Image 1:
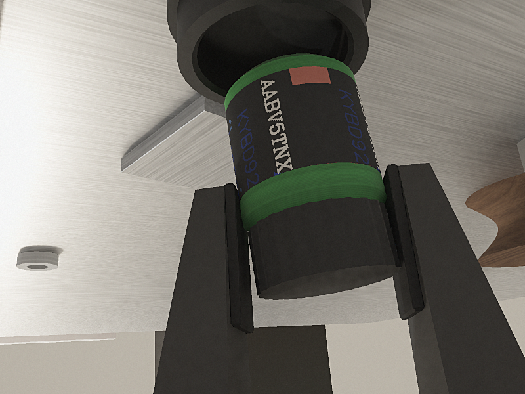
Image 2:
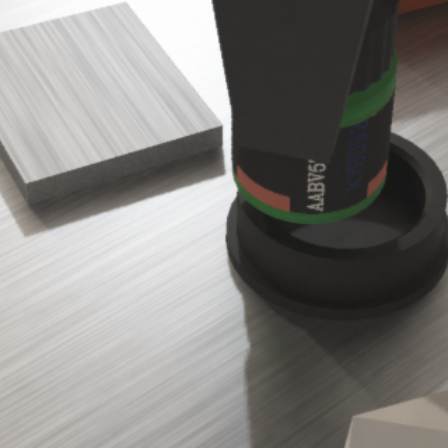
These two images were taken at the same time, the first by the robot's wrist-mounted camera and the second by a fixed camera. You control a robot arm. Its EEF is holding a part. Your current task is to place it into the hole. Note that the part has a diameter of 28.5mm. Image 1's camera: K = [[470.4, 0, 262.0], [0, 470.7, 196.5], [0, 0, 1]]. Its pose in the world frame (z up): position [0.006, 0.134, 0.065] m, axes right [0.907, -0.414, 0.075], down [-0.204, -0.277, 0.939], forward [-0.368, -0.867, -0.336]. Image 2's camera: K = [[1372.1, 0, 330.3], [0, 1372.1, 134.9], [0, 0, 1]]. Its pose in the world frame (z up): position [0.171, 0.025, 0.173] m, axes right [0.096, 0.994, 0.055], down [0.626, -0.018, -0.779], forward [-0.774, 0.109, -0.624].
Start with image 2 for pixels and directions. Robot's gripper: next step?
Swing the part's back end 5 degrees farther from the camera, pivoting on its leading end. Shift the part 6.4 mm right and 1.3 mm farther from the camera. Then guide it straight in.
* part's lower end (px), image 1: (288, 89)
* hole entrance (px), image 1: (273, 61)
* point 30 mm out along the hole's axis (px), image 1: (286, 196)
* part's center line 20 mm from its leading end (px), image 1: (305, 173)
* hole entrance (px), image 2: (342, 186)
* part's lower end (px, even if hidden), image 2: (308, 174)
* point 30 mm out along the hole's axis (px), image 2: (352, 56)
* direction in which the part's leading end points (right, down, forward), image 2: [-0.04, 0.72, 0.69]
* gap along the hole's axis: 3.5 mm
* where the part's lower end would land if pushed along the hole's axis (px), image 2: (308, 189)
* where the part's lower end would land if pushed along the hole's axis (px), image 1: (286, 76)
